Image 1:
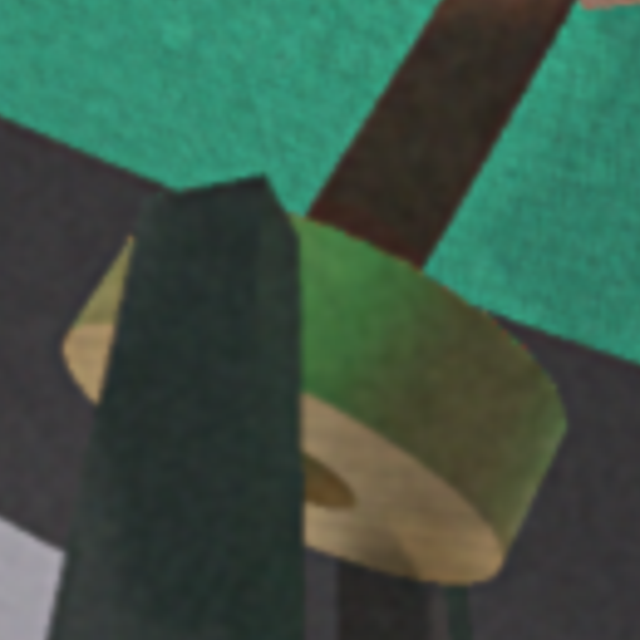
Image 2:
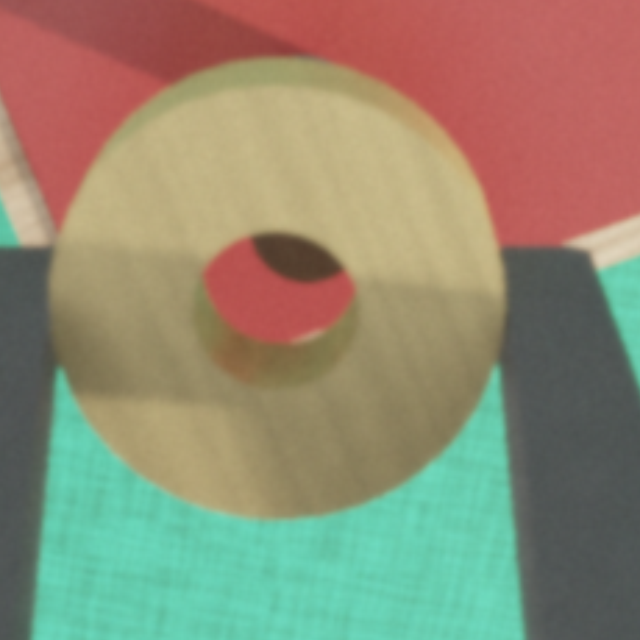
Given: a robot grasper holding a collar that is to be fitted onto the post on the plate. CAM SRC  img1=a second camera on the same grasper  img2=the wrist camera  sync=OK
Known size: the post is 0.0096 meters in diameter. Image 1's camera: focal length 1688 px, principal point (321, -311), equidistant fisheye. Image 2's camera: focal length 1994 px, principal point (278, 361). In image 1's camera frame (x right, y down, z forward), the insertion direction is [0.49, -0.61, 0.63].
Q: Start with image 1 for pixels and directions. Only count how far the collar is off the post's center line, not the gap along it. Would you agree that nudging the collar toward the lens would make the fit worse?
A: No
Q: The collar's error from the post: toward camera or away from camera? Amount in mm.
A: Away from camera, 1 mm.
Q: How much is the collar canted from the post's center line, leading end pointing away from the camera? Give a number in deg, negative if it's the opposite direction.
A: 0
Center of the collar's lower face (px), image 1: (348, 337)
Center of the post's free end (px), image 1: (364, 241)
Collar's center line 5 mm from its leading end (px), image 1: (315, 394)
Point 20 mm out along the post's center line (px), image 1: (222, 466)
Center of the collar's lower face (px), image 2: (280, 268)
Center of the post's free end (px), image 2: (307, 227)
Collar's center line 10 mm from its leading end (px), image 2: (276, 307)
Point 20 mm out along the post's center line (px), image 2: (308, 292)
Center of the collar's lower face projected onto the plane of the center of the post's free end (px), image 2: (281, 247)
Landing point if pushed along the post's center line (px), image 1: (392, 263)
